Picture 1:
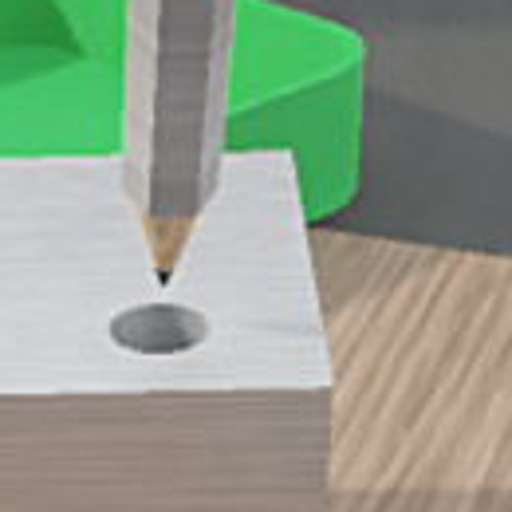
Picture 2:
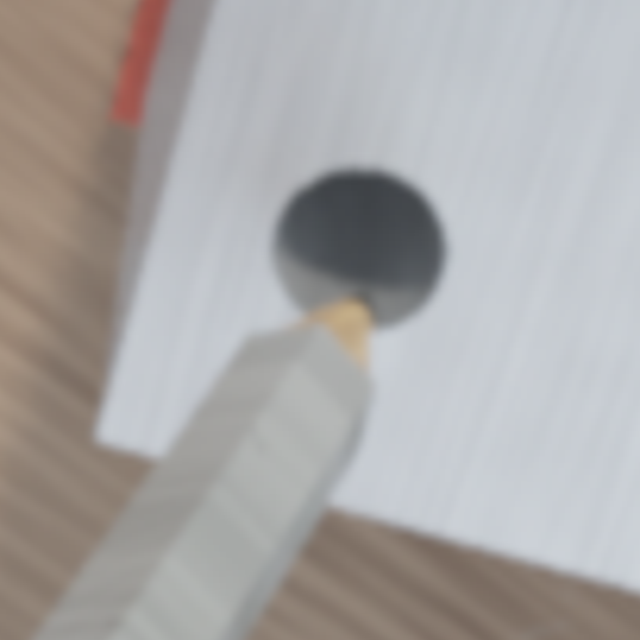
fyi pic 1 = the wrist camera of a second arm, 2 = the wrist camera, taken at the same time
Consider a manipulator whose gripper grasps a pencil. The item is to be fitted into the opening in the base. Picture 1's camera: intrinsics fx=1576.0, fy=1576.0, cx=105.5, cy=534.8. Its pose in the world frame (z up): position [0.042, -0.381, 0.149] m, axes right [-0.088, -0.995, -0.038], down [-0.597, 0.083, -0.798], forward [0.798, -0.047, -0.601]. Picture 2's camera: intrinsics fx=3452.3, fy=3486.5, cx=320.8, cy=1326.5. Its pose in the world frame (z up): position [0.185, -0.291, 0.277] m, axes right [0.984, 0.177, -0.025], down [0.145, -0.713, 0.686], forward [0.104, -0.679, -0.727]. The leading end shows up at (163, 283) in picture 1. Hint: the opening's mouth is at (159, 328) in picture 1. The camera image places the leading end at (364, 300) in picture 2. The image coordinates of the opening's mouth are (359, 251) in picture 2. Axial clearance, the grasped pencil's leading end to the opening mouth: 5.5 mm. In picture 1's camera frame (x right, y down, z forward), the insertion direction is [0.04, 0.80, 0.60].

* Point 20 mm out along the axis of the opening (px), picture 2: (354, 399)
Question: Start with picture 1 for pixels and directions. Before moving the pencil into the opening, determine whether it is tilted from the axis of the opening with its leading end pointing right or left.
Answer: Left
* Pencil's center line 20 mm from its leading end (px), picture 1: (173, 142)
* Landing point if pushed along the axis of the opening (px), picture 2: (365, 261)
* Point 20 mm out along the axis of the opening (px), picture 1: (156, 166)
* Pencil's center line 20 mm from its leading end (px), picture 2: (271, 442)
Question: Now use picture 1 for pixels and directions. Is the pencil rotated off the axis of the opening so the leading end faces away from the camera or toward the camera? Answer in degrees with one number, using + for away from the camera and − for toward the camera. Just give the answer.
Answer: 16
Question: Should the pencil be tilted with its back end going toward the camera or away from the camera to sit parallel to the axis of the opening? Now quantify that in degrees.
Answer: 16 degrees away
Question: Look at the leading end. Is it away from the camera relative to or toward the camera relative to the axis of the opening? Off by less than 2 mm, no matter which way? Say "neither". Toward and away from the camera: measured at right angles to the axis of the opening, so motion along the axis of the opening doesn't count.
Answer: neither
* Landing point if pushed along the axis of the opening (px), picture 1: (164, 325)
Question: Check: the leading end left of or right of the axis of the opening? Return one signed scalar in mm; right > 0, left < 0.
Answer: 1
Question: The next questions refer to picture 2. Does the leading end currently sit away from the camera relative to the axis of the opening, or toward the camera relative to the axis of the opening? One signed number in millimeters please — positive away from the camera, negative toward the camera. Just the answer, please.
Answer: 1
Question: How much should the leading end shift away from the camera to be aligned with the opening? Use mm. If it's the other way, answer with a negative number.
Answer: -1
